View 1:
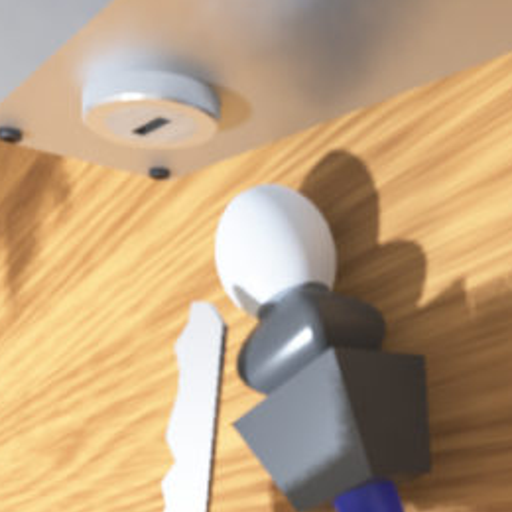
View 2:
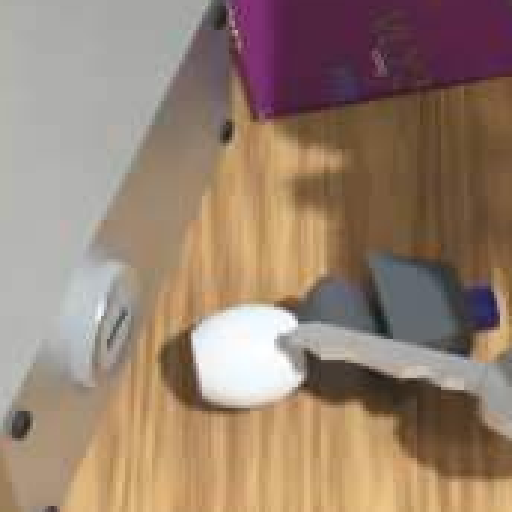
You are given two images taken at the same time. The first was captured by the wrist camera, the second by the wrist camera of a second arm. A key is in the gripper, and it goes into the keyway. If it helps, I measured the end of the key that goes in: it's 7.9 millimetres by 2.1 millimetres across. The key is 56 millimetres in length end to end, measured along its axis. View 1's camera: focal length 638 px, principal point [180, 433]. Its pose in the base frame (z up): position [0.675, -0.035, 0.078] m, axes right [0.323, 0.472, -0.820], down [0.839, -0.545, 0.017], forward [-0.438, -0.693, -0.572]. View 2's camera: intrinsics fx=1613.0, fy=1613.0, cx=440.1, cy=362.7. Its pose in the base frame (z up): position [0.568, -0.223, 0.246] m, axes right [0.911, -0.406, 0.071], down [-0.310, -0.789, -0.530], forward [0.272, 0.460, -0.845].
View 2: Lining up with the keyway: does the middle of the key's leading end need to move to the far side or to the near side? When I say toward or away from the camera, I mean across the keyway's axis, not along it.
near side
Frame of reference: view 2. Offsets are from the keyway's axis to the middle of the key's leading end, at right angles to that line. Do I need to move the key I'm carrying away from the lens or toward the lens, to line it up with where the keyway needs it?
I need to move it toward the lens.
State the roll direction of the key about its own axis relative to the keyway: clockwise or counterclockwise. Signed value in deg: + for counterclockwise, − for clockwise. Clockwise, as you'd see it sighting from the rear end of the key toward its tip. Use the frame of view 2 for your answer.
-25
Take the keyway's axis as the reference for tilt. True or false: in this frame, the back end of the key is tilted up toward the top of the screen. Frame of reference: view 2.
True
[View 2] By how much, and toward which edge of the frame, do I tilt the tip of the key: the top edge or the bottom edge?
2° toward the top edge
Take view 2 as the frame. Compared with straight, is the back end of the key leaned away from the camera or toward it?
Toward the camera
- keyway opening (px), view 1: [151, 126]
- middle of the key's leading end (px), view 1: [203, 303]
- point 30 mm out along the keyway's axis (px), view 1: [142, 328]
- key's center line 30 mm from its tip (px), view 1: [184, 507]
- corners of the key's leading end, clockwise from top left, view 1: [192, 302], [206, 302], [213, 304], [199, 304]
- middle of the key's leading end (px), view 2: [291, 334]
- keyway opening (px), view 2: [116, 327]
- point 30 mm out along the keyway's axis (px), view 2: [293, 376]
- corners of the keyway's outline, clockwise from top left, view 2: [125, 303], [126, 311], [107, 352], [106, 344]
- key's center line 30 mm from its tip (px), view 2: [467, 377]
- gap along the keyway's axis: 26 mm
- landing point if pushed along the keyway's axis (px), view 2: [141, 293]
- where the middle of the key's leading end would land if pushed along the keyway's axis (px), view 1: [213, 114]
